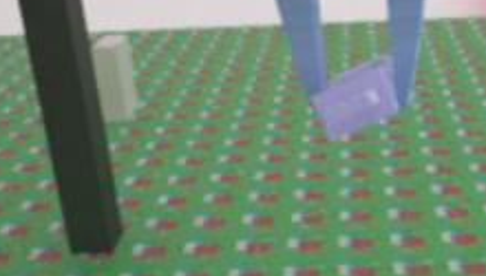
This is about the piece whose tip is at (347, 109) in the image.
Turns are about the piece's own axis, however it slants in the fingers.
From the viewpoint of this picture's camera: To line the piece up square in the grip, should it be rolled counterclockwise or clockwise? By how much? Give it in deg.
clockwise, 20 degrees
